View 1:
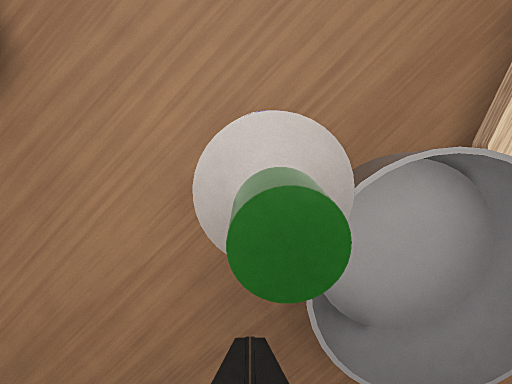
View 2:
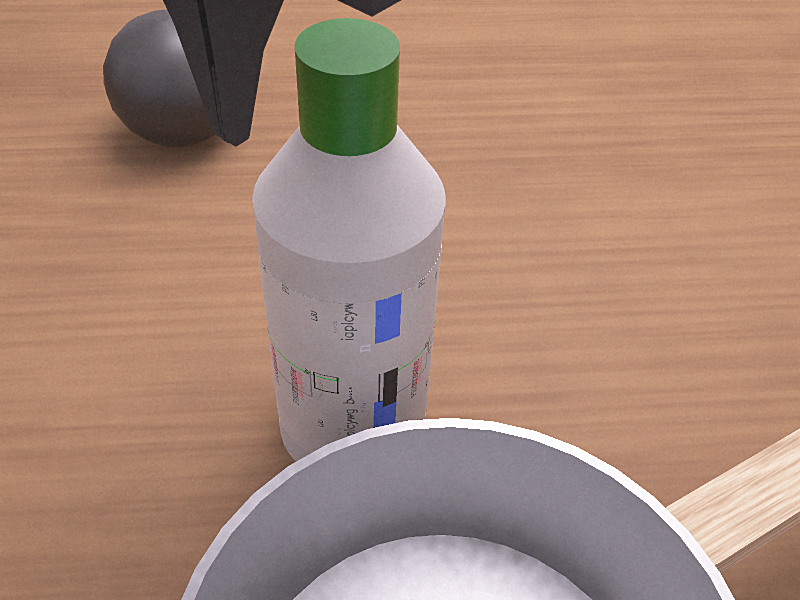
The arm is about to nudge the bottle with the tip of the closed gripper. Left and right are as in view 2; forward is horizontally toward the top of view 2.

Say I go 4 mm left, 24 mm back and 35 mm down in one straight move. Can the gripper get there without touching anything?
Yes
